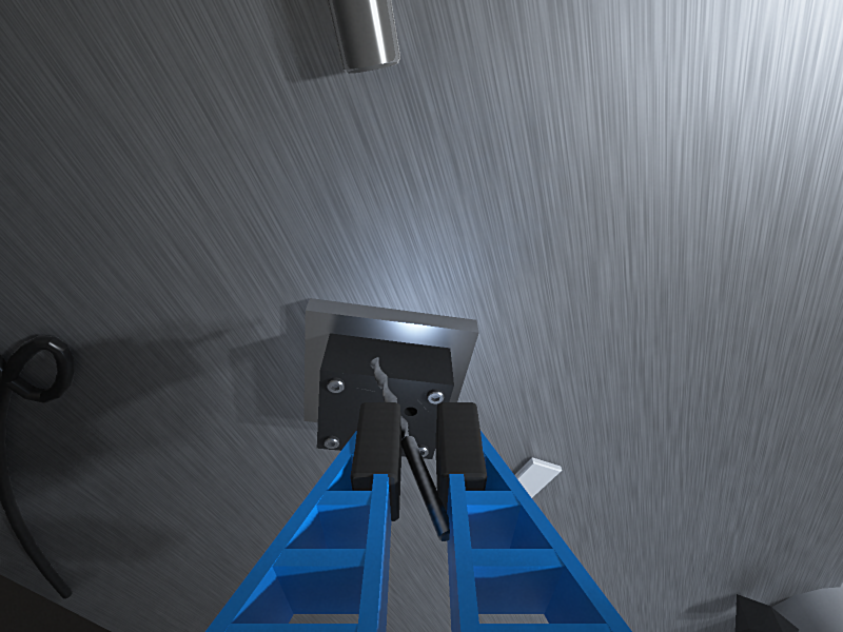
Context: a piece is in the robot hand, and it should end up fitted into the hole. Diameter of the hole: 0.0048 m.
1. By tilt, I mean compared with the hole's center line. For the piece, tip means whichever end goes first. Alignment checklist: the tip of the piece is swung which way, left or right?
left
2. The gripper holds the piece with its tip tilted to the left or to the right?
The tip is tilted to the left.
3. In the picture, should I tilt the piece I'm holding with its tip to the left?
No
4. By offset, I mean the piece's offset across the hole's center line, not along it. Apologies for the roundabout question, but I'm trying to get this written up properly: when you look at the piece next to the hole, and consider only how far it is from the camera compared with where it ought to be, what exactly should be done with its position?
Move it farther from the camera
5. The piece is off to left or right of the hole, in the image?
Left
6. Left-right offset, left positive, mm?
12.4 mm
